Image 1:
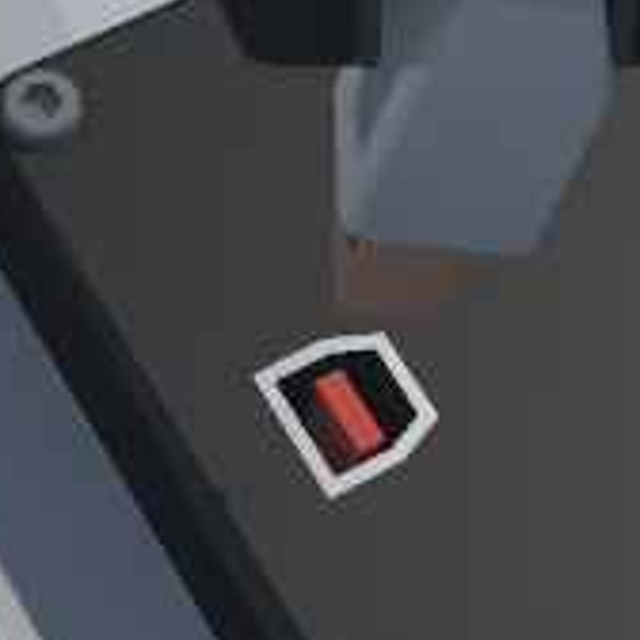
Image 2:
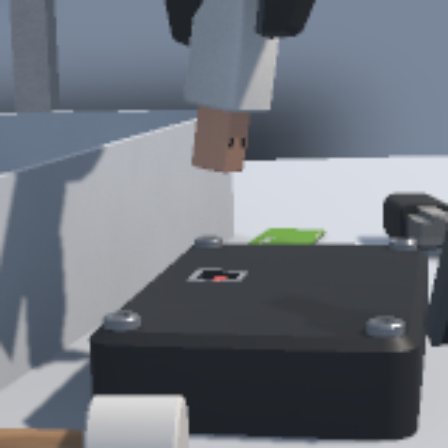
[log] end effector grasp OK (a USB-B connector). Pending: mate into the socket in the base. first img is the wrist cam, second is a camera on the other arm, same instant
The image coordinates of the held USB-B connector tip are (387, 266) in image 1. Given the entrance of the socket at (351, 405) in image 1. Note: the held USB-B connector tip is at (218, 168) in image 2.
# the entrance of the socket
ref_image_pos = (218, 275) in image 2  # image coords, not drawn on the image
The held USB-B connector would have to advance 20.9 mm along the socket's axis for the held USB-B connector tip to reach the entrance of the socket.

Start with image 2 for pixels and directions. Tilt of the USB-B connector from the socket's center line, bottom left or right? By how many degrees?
left, 9 degrees
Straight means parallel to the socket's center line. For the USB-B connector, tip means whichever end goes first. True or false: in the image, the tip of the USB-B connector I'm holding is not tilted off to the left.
False
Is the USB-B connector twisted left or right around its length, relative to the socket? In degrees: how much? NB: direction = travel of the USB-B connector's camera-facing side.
left, 30 degrees
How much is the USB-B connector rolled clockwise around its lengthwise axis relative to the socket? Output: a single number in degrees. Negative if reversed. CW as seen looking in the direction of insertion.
30
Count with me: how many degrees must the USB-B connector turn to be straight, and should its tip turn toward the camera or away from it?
2 degrees, toward the camera.
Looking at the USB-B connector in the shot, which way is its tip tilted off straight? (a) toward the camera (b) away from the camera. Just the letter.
b
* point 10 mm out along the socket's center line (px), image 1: (363, 344)
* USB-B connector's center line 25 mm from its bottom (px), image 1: (487, 45)
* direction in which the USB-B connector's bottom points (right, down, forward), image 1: [-0.20, 0.61, 0.77]
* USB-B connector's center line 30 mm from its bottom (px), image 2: (237, 13)
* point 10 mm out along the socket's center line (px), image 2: (217, 224)
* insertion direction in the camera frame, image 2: [0.05, 0.97, 0.22]
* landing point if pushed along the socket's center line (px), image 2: (221, 275)
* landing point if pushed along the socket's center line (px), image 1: (357, 401)
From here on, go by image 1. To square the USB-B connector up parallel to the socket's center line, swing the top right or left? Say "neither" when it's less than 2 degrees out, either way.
left
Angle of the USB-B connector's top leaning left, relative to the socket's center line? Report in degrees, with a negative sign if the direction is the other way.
-7
